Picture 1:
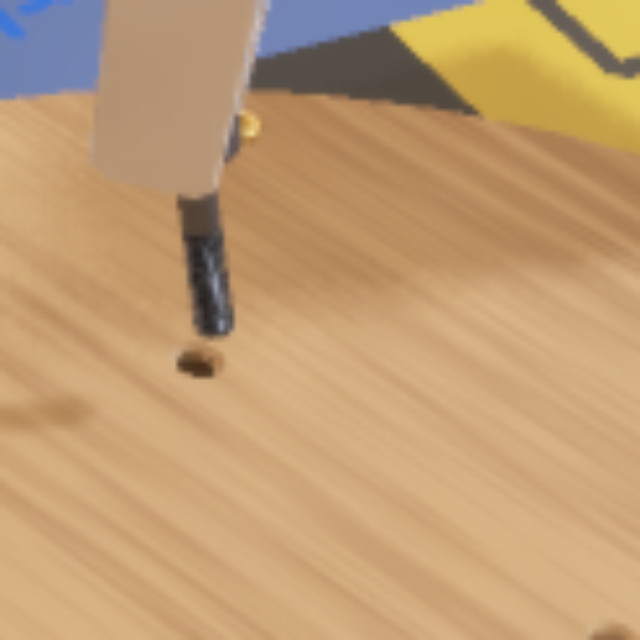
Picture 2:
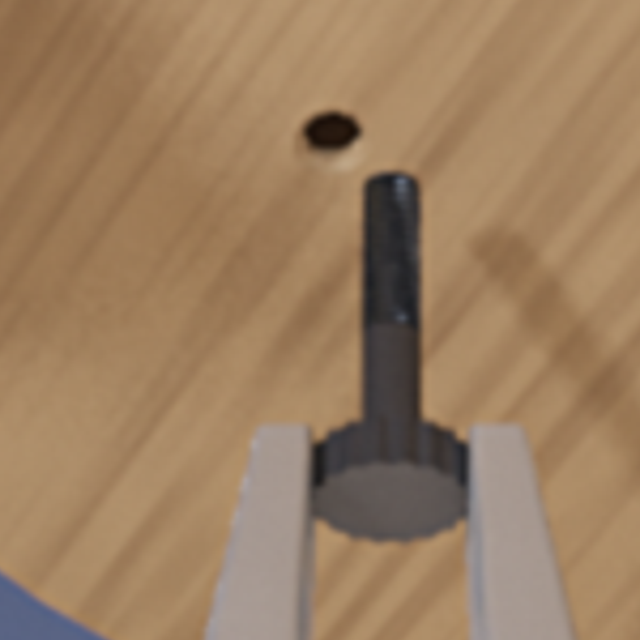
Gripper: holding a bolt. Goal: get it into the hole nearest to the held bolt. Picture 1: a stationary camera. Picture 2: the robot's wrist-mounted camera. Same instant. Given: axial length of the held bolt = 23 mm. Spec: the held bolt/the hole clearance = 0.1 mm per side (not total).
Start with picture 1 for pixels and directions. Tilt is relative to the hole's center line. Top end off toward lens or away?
away

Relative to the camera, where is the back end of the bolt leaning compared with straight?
Away from the camera

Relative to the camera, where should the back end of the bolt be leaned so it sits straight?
Toward the camera

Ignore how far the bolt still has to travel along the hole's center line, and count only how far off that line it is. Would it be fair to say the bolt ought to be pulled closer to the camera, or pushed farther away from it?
pushed

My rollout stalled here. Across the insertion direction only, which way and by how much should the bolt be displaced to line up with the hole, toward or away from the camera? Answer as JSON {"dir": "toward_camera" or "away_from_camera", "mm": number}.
{"dir": "away_from_camera", "mm": 3.8}

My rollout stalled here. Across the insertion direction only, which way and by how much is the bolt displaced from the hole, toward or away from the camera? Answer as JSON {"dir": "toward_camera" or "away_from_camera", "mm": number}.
{"dir": "toward_camera", "mm": 3.8}

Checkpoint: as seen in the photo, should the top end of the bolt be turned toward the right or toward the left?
right

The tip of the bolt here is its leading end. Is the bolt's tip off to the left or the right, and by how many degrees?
The right, 15°

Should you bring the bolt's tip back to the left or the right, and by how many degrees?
The left, 15°

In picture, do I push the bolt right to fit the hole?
No

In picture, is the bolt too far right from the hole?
Yes
